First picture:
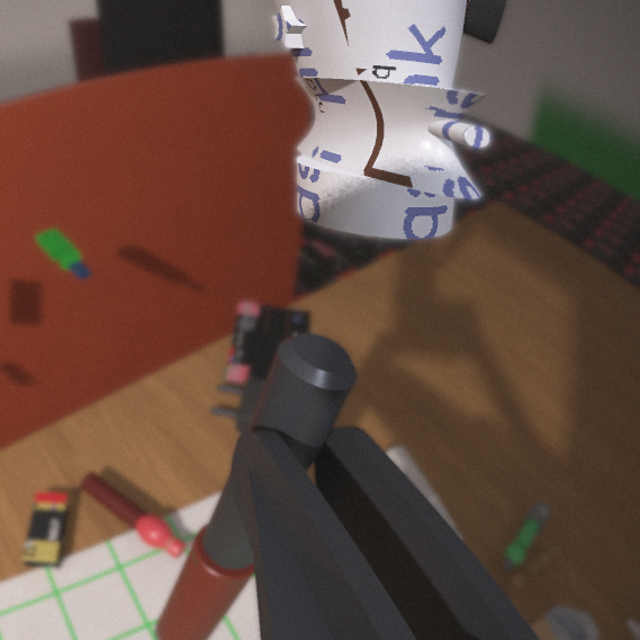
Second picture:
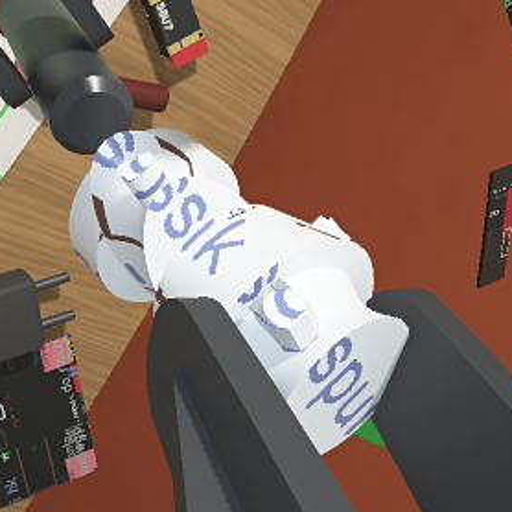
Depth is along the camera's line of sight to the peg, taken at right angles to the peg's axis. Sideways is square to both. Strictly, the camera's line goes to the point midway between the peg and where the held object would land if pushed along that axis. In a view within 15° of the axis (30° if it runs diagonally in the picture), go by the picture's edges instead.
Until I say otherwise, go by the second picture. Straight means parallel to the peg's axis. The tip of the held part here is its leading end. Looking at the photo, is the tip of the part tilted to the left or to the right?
To the left.
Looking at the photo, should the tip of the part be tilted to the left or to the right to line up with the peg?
To the right.
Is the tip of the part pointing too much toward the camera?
Yes
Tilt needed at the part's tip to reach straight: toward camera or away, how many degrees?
Away, 8°
